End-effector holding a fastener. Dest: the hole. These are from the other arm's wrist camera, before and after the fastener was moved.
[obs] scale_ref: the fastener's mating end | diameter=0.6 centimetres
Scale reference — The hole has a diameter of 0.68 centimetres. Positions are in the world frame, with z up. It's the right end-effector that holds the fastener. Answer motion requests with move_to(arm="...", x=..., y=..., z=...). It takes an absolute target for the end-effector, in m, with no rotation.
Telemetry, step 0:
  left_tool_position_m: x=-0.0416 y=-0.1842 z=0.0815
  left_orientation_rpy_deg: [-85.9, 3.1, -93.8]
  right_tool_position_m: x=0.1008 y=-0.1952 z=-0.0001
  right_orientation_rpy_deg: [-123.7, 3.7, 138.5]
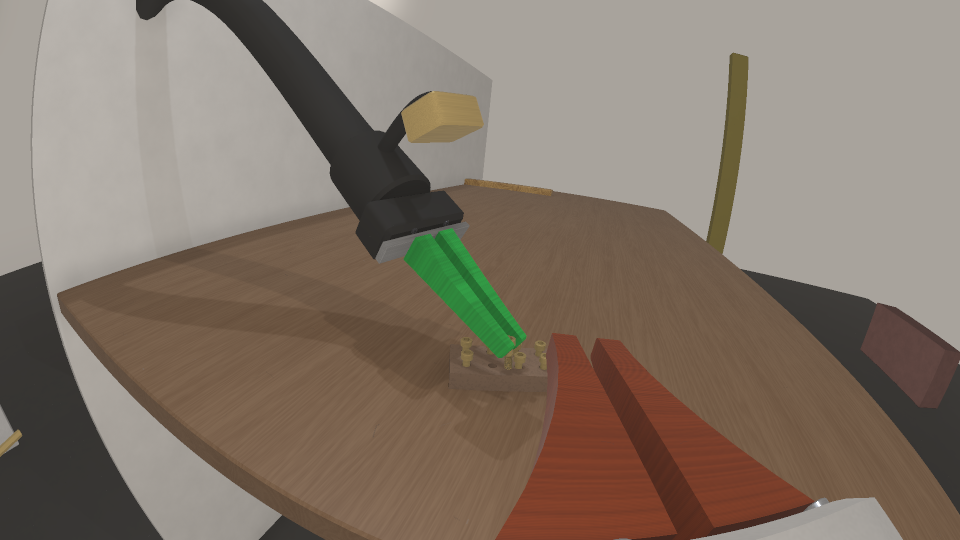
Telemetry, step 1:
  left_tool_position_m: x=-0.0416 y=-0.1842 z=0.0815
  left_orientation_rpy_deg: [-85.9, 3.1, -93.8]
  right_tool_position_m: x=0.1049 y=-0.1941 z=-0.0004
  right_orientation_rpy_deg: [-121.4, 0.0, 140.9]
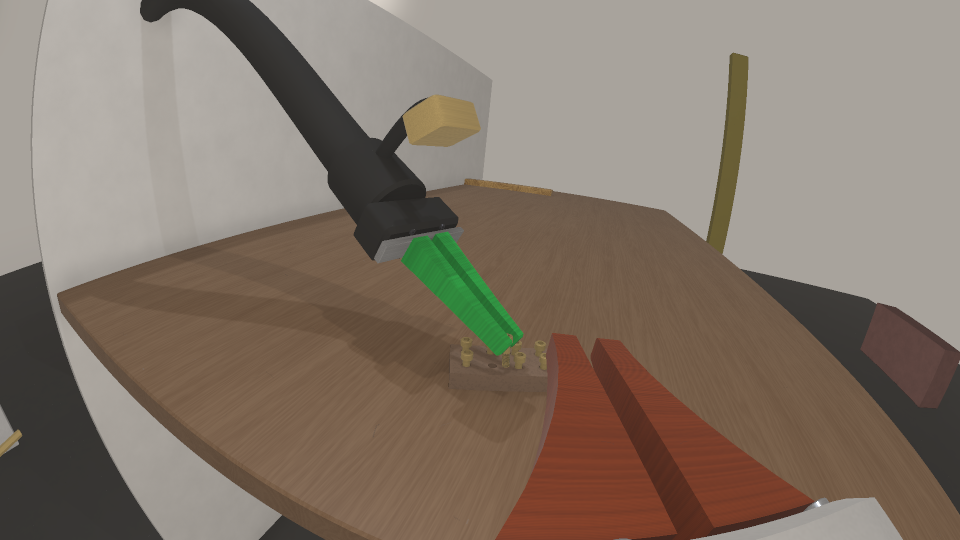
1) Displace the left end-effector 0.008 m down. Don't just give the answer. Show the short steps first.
Now at x=-0.0416 y=-0.1842 z=0.0815
Move by x=0.0000 y=0.0000 z=-0.0080
x: -0.0416 + 0.0000 = -0.0416
y: -0.1842 + 0.0000 = -0.1842
z: 0.0815 - 0.0080 = 0.0735
Final answer: move_to(arm="left", x=-0.0416, y=-0.1842, z=0.0735)
